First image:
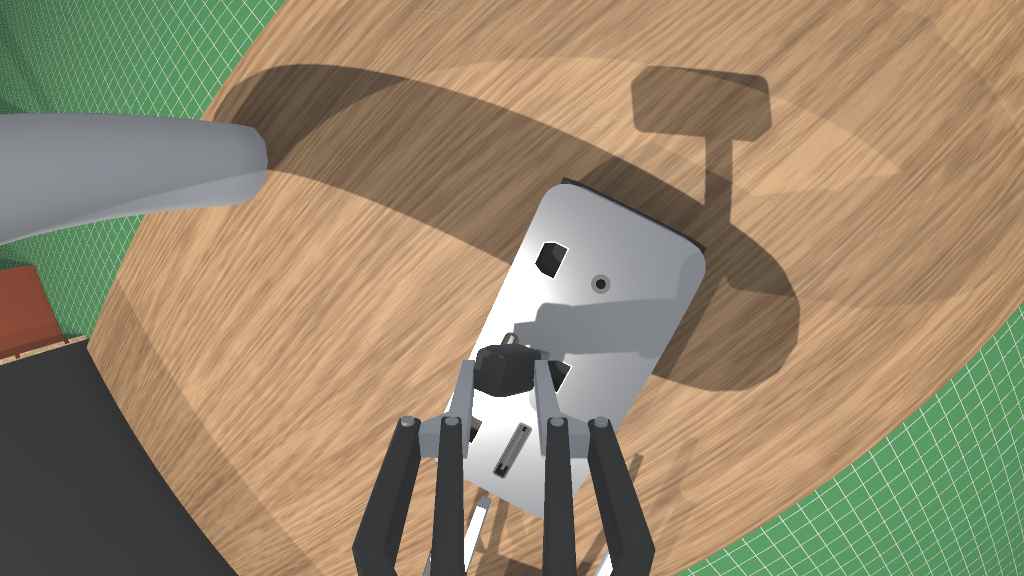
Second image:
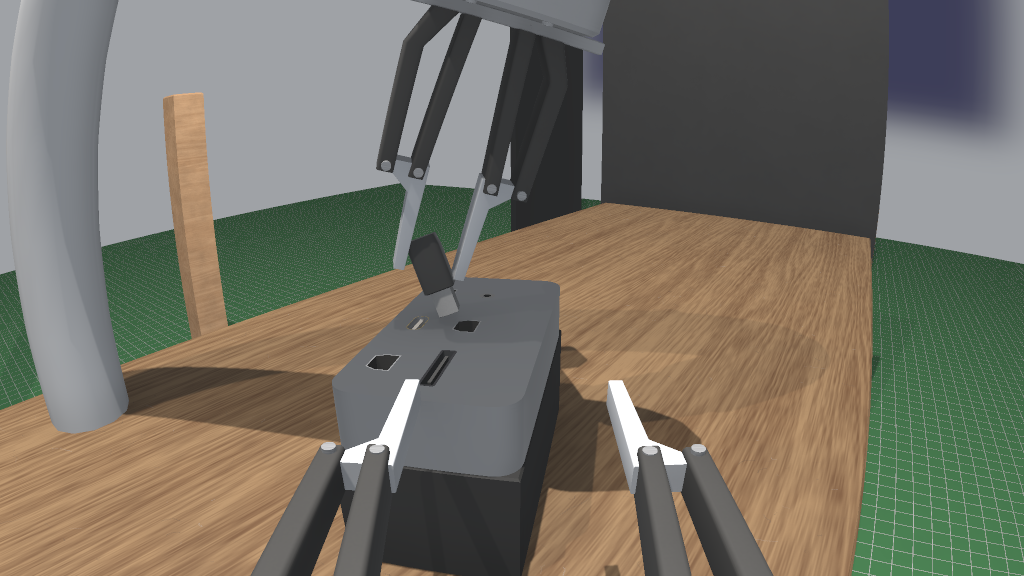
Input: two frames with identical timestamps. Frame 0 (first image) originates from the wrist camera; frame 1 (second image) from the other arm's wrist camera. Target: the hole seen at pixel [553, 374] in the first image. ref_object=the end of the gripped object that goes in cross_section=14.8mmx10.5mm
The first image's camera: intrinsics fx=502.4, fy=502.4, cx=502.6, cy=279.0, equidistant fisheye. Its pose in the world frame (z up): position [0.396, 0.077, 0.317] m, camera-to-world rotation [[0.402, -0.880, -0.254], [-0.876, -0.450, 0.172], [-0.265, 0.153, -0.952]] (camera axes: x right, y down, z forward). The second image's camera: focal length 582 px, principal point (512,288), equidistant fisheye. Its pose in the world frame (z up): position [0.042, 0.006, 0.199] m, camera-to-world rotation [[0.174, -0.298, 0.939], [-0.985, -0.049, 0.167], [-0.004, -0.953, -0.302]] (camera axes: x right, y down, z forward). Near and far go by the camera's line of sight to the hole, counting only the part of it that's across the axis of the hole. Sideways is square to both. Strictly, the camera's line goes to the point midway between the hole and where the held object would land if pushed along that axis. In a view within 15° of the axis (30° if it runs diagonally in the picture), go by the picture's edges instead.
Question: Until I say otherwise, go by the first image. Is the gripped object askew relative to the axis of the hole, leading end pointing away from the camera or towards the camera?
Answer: away
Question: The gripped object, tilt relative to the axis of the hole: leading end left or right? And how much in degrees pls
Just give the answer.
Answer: 21° right
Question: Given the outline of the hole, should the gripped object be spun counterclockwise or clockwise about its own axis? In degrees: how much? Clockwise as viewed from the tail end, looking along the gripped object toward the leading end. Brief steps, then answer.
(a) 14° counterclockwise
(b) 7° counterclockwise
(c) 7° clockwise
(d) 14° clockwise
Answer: Across its leading end, its midline runs from (533,379) to (540,349)
Matched to the hole, that would run from (529,378) to (544,351)
So it's rolled about 14° counterclockwise
=> d
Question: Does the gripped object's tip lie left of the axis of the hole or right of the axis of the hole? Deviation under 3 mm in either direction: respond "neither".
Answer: left
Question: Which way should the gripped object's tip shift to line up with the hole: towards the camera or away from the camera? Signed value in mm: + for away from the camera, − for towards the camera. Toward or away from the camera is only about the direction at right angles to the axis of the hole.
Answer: 2.4
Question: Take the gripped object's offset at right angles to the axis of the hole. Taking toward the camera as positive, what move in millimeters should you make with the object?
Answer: -2.4 mm
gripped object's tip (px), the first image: (536,364)
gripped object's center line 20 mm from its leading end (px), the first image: (514,368)
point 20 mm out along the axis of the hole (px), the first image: (546,389)
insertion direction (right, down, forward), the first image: [0.27, -0.15, 0.95]
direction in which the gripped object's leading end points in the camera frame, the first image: [0.53, 0.07, 0.84]
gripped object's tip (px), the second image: (449,312)
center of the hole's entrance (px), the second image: (466,326)
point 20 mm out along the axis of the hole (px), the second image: (465,288)
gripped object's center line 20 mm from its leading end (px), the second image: (435,275)
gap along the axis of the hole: 5.9 mm
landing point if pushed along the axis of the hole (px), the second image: (450,322)
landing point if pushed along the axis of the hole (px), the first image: (539,360)
